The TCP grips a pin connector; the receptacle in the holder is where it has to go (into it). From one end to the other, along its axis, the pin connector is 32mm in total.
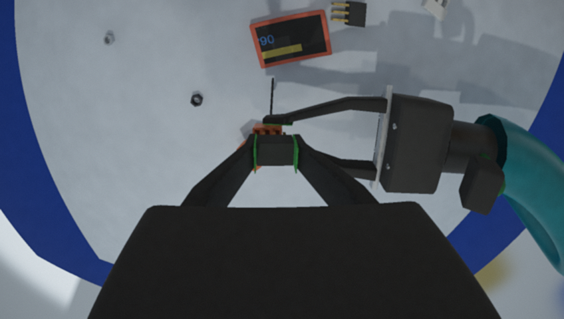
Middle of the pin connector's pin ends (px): [273, 138]
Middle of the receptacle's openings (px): [267, 137]
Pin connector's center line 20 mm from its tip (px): [274, 147]
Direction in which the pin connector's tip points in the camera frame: [-0.05, -0.44, 0.90]

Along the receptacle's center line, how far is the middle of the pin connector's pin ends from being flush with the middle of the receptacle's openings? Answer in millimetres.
Can't tell exactly at this size: about 0 to 17 mm. A closer look would settle it.
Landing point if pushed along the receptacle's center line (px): [273, 137]

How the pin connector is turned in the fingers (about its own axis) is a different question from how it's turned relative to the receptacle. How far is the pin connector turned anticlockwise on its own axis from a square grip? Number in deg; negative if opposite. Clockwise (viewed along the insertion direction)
0

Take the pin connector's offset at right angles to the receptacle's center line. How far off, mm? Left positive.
-5.3 mm

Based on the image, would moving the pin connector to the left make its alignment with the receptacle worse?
No

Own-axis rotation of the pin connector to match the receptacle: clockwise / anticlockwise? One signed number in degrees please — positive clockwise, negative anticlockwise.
0

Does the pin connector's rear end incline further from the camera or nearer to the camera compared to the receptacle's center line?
Further

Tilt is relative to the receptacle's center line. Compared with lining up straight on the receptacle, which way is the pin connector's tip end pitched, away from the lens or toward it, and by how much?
Toward the lens, 3°
